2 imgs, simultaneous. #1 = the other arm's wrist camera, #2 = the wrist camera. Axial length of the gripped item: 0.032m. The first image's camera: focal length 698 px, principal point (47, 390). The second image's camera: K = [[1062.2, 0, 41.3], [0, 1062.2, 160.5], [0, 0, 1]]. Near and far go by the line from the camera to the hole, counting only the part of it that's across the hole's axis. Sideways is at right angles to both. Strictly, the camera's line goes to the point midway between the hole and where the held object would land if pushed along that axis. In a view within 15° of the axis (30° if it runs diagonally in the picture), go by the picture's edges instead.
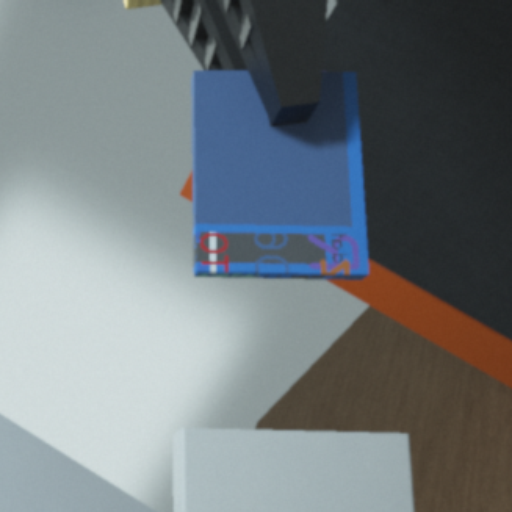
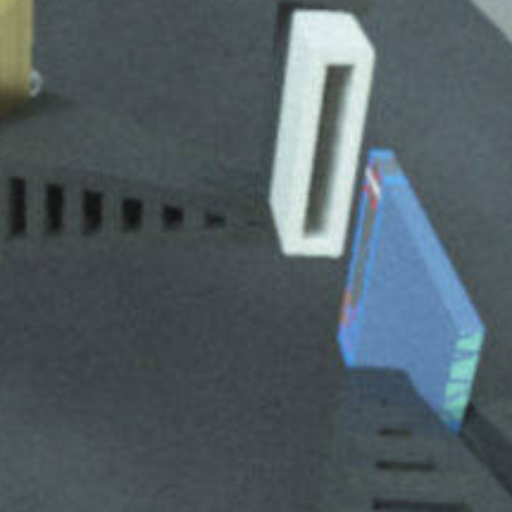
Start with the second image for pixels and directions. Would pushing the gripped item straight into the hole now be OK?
Yes. It's lined up and straight, so push it straight in.

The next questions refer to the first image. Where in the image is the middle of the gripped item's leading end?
(280, 276)

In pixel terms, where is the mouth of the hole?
(286, 434)

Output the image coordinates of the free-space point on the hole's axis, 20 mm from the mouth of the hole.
(280, 293)

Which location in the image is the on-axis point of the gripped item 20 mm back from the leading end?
(275, 147)

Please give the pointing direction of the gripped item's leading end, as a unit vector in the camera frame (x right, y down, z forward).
[-0.03, 0.98, -0.19]

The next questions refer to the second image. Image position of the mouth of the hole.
(326, 156)

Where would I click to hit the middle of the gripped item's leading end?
(363, 248)

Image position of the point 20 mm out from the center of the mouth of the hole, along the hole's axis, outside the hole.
(358, 236)

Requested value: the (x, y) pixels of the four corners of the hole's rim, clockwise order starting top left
(326, 64), (355, 65), (327, 241), (300, 240)

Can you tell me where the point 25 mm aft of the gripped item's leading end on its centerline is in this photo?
(421, 394)

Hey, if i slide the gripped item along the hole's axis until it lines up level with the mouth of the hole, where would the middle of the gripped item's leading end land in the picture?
(326, 156)

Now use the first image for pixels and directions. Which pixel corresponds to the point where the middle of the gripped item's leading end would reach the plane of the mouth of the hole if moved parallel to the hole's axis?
(286, 434)
